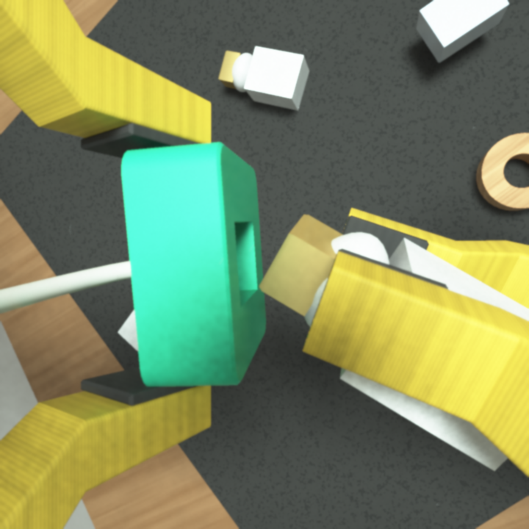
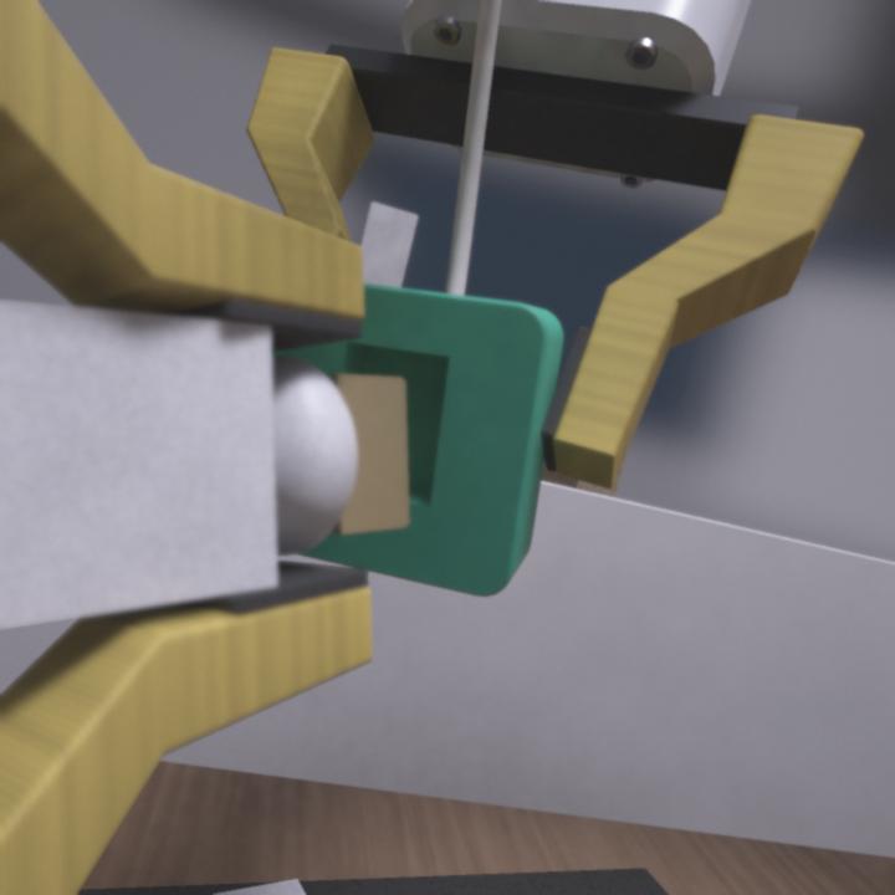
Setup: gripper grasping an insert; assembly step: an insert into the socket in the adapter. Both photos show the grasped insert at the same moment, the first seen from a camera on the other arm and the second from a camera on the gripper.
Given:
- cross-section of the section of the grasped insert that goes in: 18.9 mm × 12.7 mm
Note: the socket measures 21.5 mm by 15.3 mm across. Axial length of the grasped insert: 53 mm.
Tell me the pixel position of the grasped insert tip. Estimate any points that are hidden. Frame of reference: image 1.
(282, 248)
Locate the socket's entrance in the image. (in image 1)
(247, 259)
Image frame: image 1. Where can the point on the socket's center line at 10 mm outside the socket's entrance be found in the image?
(297, 256)
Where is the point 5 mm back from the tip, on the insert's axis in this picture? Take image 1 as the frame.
(304, 260)
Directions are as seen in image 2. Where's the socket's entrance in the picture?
(388, 424)
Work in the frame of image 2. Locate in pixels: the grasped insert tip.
(379, 452)
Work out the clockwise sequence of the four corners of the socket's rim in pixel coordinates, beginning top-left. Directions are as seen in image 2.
(346, 341), (449, 356), (430, 507), (331, 487)
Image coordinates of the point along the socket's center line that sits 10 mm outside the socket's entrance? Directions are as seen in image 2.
(361, 432)
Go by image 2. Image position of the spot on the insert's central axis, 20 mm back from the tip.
(238, 456)
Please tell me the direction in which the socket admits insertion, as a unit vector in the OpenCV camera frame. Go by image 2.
[0.28, -0.13, 0.95]
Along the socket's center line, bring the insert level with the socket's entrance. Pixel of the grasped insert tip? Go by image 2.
(397, 445)
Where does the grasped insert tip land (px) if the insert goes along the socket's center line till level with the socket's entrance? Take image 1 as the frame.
(248, 250)
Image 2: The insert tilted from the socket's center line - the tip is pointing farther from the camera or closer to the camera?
Closer
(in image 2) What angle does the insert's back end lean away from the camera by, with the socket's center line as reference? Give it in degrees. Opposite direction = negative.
30.8
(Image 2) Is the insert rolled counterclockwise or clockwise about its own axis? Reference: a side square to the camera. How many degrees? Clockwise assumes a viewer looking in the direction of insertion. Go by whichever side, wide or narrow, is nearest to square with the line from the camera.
0.1° clockwise
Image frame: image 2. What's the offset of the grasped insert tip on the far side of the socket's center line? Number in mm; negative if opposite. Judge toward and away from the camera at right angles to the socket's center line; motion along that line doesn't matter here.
-0.3
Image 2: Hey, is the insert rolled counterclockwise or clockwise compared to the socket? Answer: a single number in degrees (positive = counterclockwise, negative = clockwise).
13.7
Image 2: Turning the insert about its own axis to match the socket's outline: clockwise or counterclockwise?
Clockwise
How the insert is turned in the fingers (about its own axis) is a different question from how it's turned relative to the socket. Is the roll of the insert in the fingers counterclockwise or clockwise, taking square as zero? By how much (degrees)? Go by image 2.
0.1° clockwise
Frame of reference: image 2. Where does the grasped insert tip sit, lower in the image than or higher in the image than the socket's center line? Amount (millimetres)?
3.3 mm lower
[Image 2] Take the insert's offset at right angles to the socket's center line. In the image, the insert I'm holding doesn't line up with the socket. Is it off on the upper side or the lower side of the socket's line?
lower
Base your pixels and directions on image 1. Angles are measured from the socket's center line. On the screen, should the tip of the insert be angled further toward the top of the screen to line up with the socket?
No
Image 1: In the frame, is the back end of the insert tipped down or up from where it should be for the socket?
down
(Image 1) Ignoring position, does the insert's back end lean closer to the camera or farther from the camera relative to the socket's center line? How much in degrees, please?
2.6° farther
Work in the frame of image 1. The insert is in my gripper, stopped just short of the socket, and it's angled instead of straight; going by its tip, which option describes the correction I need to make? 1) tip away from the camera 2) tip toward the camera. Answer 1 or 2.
1
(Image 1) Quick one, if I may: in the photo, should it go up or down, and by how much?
Down, 2.0 mm
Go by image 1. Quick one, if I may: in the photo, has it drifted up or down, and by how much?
Up, 2.0 mm
